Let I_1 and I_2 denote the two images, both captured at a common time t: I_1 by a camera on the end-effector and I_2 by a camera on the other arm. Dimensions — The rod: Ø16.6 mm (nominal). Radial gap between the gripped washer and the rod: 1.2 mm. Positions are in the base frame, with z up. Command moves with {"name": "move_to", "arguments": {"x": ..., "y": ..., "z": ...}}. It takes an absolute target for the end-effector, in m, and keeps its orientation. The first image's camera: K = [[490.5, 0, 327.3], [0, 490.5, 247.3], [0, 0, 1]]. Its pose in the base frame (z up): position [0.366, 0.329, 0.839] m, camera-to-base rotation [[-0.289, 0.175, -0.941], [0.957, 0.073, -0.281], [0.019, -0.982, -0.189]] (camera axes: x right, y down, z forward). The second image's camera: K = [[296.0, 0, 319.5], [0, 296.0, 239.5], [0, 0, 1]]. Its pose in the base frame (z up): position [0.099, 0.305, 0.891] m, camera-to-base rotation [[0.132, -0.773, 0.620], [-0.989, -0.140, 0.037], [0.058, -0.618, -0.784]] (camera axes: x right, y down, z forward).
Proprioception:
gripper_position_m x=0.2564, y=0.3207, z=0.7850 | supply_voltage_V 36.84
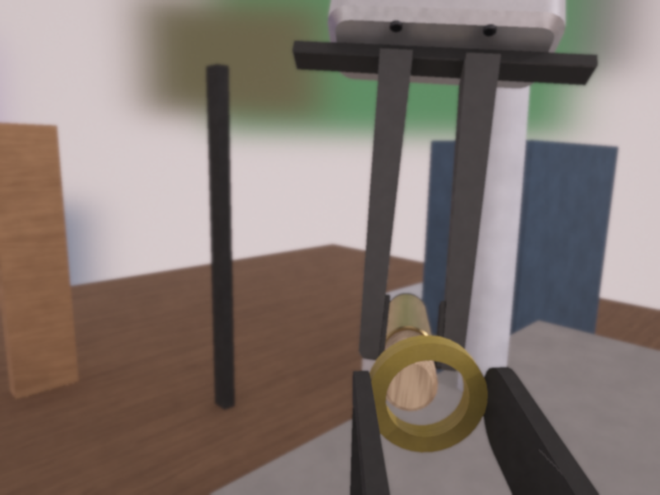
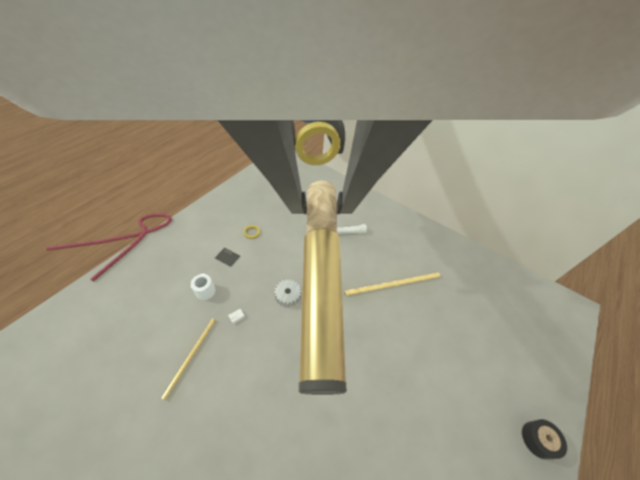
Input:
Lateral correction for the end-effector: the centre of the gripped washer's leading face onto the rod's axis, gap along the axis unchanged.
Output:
{"name": "move_to", "arguments": {"x": 0.2577, "y": 0.3183, "z": 0.7764}}
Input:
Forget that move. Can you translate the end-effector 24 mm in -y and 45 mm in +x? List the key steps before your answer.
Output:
Now at x=0.2564, y=0.3207, z=0.7850
Move by x=0.0450, y=-0.0240, z=0.0000
x: 0.2564 + 0.0450 = 0.3014
y: 0.3207 - 0.0240 = 0.2967
z: 0.7850 + 0.0000 = 0.7850
Answer: {"name": "move_to", "arguments": {"x": 0.3014, "y": 0.2967, "z": 0.7850}}
